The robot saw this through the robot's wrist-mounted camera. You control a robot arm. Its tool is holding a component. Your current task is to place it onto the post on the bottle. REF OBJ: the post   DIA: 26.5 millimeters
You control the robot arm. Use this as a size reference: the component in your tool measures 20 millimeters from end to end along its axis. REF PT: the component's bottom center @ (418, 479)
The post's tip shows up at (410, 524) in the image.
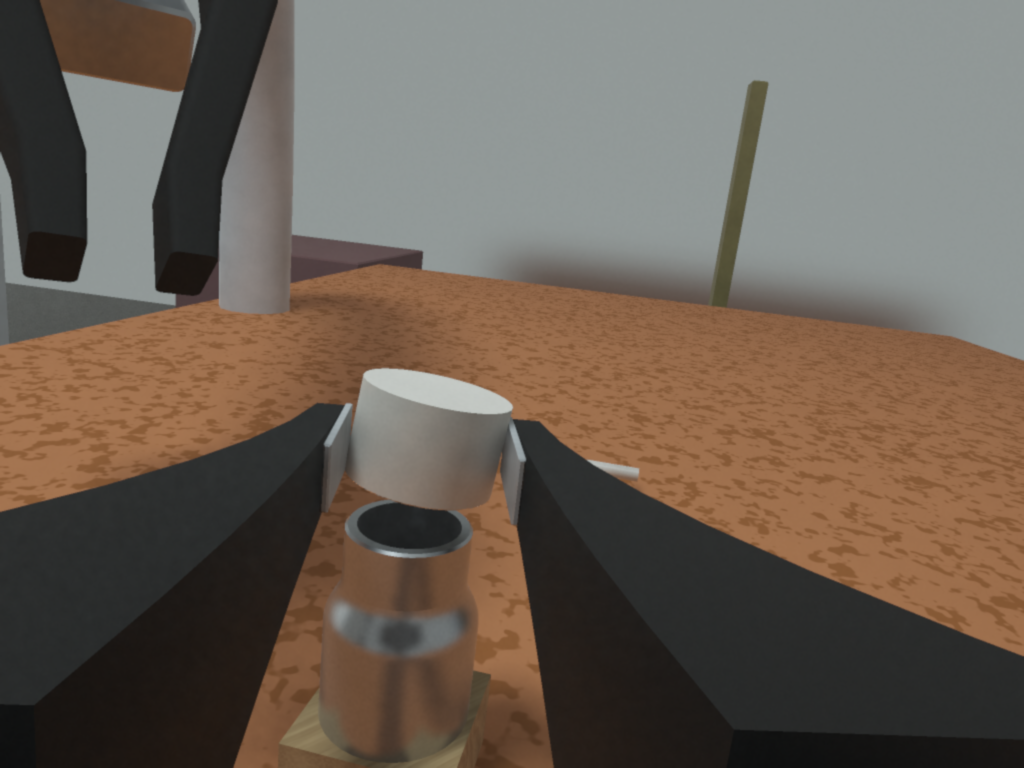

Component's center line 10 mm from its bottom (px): (429, 434)
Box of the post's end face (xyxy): [347, 498, 470, 553]
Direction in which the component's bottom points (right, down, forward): [-0.24, 0.96, 0.17]
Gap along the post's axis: 8.9 mm
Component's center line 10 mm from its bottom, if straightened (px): (422, 434)
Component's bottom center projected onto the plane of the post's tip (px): (415, 519)
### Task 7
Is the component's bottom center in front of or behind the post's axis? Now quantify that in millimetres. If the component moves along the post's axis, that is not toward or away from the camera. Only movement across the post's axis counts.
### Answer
Behind, 2.4 mm
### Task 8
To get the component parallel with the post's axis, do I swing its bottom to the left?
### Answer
No
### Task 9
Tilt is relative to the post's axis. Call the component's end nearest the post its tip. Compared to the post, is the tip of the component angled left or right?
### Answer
Left.
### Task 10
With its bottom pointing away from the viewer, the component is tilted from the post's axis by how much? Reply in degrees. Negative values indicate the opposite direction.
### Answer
-3
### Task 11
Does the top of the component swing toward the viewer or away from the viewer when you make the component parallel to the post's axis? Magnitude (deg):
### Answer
Toward, 3°
